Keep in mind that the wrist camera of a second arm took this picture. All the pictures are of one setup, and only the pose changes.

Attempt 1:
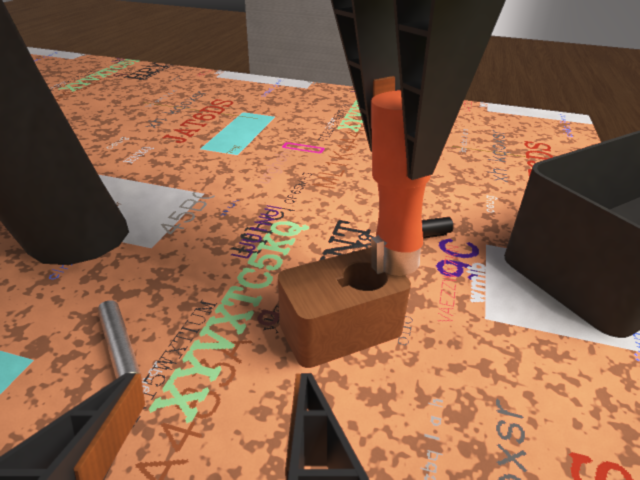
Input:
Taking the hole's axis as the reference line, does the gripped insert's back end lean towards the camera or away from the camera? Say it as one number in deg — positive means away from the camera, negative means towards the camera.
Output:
2

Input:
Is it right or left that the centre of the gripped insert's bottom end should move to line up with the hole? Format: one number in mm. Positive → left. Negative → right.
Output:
17

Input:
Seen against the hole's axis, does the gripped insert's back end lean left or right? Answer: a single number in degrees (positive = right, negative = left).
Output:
-5

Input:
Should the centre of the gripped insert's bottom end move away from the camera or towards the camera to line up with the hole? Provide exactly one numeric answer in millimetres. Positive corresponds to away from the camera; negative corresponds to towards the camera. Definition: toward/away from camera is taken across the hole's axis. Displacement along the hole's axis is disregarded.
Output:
-12

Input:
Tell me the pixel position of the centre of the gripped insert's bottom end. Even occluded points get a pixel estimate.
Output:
(398, 263)

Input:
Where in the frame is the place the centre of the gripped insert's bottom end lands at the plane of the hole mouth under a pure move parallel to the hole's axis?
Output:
(398, 265)

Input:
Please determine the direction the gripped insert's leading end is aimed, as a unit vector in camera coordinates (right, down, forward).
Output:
[0.06, 0.84, 0.54]

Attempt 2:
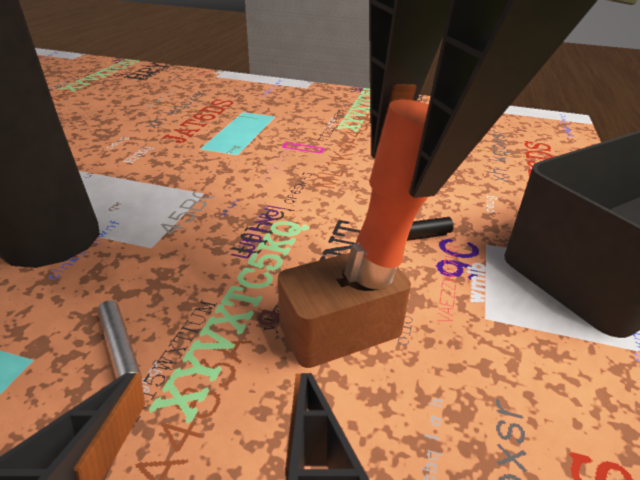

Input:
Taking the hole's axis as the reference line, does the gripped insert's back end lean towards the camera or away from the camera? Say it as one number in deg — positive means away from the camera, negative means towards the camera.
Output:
2

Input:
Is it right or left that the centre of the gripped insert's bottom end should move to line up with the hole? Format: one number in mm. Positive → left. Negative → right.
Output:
3

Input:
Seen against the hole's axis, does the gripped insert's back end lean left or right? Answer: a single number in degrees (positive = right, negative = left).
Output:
9

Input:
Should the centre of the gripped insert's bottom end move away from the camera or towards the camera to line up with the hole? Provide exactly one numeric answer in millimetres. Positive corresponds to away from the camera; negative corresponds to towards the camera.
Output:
1

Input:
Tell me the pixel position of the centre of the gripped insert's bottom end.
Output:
(371, 275)

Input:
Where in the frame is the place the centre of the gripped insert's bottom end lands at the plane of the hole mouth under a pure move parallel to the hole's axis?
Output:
(370, 277)

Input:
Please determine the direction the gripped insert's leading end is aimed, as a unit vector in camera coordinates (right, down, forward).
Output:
[-0.19, 0.81, 0.56]

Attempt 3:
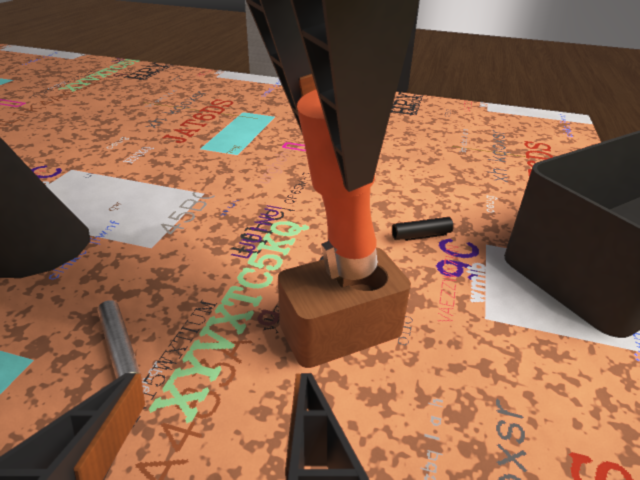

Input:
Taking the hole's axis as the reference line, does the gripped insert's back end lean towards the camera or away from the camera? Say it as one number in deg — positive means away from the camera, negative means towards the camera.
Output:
-6

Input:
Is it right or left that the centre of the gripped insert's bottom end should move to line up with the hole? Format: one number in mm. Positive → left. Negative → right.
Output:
-6

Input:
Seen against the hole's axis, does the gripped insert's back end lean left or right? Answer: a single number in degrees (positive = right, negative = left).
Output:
-9

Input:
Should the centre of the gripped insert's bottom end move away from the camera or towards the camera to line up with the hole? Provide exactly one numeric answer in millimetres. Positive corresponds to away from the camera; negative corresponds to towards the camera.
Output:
4

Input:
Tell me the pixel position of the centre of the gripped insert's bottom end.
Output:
(355, 264)

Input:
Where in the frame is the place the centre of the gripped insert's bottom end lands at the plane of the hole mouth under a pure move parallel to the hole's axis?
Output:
(353, 279)

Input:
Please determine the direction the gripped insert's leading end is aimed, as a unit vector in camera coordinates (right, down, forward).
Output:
[0.14, 0.75, 0.65]

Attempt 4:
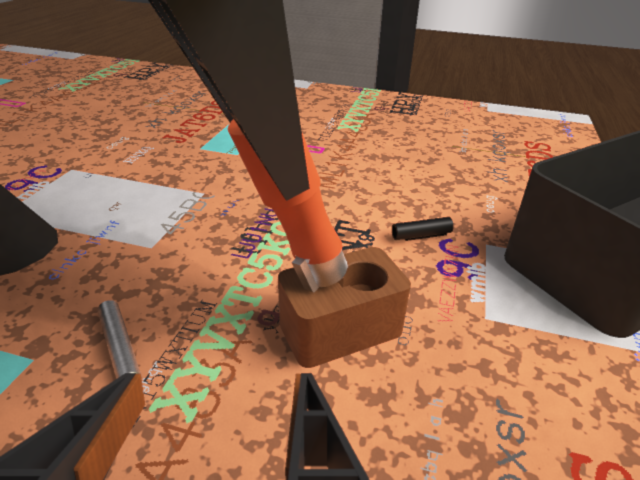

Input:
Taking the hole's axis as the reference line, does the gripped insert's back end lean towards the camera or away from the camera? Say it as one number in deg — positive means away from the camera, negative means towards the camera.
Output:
-4

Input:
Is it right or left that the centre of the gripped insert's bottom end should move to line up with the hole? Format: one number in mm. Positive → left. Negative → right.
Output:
-20

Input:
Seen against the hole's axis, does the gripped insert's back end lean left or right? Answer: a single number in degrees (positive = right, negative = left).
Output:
-19

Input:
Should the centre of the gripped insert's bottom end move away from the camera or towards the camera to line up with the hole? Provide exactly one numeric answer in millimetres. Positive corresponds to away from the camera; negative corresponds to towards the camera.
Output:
4

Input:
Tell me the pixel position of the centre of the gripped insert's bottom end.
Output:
(326, 271)

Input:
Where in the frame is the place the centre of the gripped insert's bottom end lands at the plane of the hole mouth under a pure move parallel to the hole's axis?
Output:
(326, 278)

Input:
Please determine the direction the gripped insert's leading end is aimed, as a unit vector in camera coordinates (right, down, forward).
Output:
[0.30, 0.75, 0.59]
